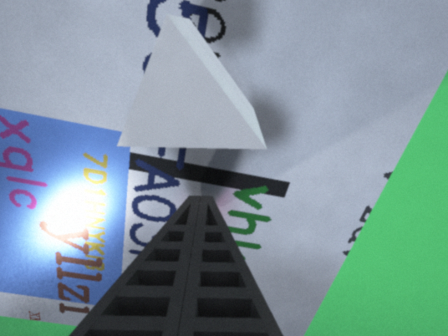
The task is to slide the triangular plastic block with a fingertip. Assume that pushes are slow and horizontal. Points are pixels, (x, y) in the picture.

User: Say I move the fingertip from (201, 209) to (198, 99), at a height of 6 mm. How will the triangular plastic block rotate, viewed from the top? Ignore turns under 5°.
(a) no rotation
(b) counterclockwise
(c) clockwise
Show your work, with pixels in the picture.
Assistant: In the picture, it goes mostly up.
The center of mass is at (193, 91). Projected to the push's height, it's at (197, 83).
The push's line passes through the center of mass.
Pushing up, through the center of mass, slides it with almost no turn.
Answer: a
